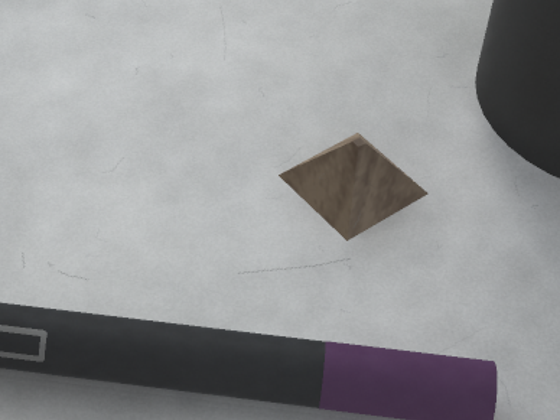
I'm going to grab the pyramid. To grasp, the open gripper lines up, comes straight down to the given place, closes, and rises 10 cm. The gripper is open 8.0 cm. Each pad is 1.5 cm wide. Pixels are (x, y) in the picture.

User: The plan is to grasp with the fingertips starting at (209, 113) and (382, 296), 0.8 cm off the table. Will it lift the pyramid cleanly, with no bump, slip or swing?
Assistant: No.
